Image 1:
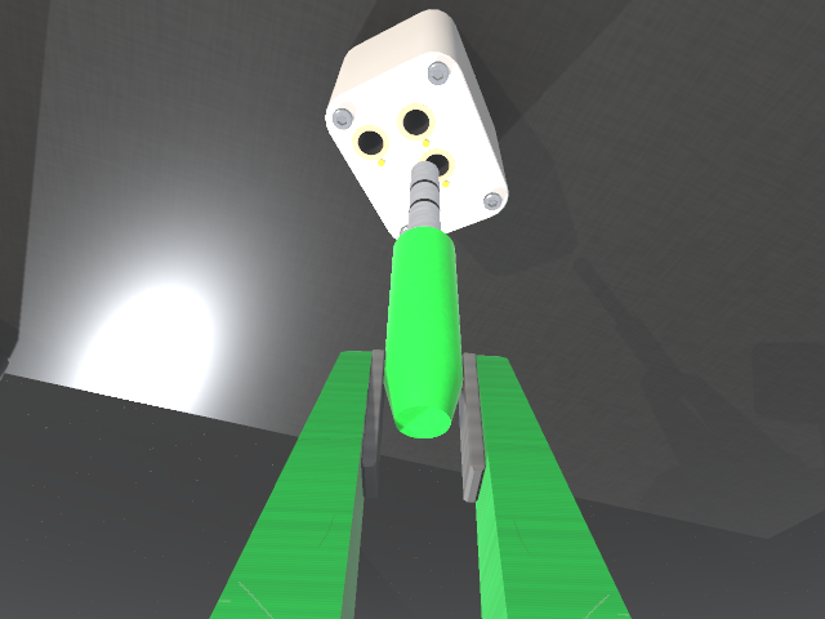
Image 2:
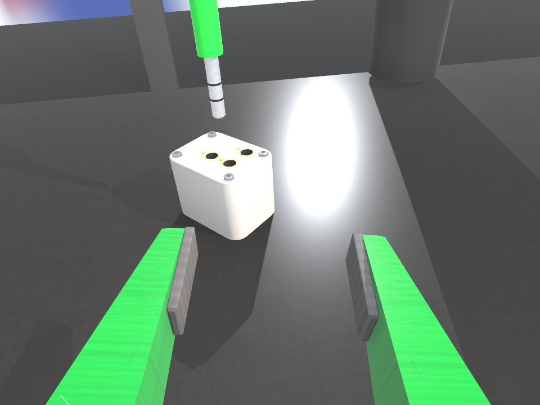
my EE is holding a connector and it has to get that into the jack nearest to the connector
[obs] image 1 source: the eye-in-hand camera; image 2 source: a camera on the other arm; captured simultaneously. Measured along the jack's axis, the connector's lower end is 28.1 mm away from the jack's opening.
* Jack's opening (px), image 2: (229, 163)
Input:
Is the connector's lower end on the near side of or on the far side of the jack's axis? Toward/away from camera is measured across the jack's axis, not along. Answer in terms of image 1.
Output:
Near side
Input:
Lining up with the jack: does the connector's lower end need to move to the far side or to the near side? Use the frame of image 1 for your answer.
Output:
Far side
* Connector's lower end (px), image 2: (219, 116)
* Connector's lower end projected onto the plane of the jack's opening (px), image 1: (425, 119)
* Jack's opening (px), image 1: (416, 122)
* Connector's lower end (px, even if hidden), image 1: (424, 171)
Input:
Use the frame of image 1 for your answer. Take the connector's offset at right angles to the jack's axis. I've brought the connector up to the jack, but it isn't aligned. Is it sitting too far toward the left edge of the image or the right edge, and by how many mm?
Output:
The right edge, 2.4 mm
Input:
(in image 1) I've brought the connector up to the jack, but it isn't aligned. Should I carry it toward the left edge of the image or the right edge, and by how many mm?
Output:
The left edge, 2.4 mm
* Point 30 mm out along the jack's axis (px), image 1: (414, 179)
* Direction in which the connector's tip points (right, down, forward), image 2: [0.06, 0.79, 0.61]
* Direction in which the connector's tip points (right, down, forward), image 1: [0.02, -0.68, 0.73]
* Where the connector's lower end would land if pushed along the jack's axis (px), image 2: (226, 165)
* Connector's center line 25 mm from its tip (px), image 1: (424, 236)
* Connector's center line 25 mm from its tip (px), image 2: (212, 65)
